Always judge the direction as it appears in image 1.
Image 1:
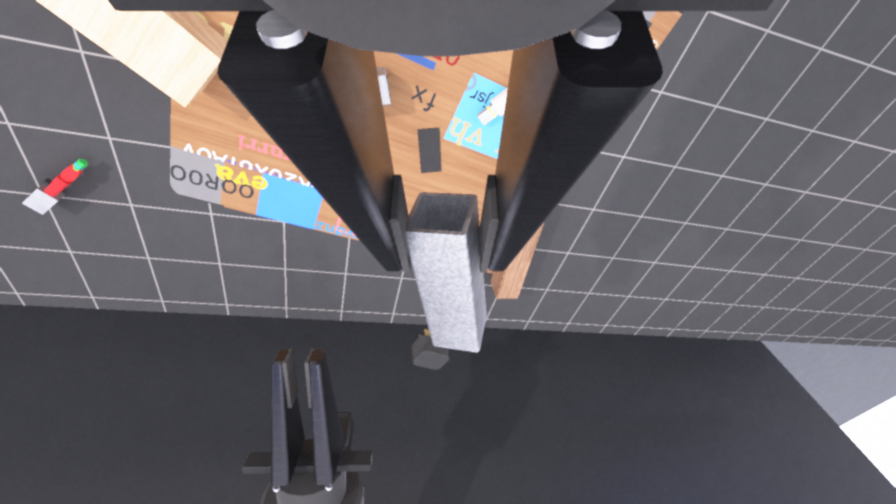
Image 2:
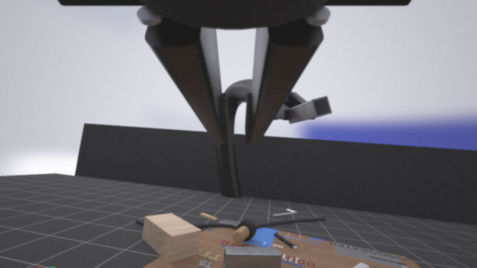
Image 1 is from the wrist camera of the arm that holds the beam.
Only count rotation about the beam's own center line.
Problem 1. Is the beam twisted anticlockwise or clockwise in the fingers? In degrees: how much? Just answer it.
13 degrees clockwise

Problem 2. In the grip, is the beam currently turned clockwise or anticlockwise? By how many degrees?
13 degrees clockwise
